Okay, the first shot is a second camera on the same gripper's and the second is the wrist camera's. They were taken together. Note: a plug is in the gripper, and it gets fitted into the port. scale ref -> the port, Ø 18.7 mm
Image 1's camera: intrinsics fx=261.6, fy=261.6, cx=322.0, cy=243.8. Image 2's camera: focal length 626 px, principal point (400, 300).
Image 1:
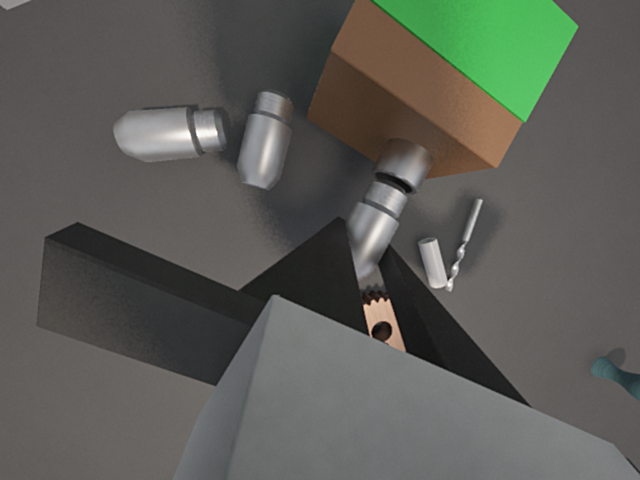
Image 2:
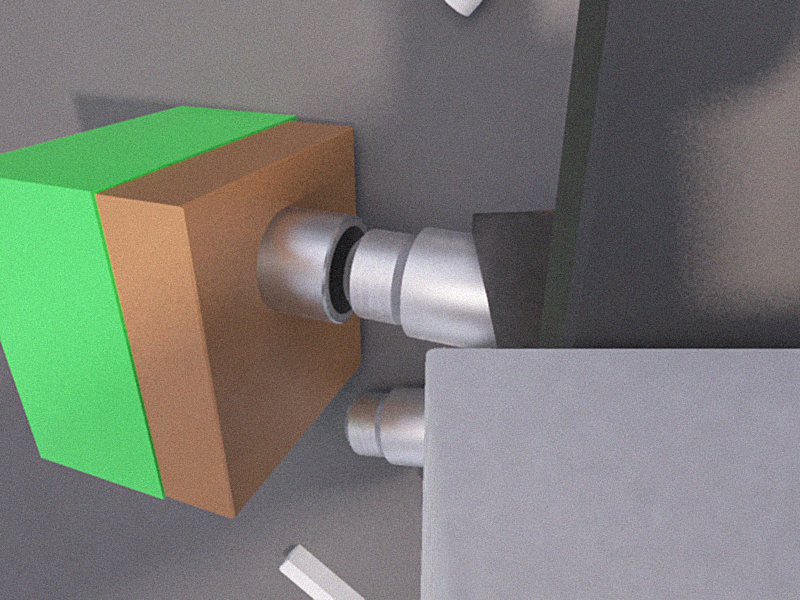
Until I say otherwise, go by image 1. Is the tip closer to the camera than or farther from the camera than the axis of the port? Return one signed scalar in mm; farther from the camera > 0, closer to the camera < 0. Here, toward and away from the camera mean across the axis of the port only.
0.0

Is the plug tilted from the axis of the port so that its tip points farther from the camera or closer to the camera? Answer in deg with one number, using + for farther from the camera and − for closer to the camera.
0

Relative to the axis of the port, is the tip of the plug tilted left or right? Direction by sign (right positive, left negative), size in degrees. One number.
0
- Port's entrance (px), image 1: (393, 182)
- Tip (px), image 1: (391, 186)
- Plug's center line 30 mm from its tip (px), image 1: (360, 244)
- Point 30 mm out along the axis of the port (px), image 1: (362, 241)
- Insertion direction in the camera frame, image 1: [0.47, -0.88, -0.05]
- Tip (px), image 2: (357, 271)
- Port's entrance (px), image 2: (349, 270)
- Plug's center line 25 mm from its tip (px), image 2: (474, 291)
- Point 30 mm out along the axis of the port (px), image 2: (490, 294)
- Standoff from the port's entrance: 1.8 mm
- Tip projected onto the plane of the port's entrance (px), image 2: (349, 270)
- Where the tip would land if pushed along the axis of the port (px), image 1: (393, 182)
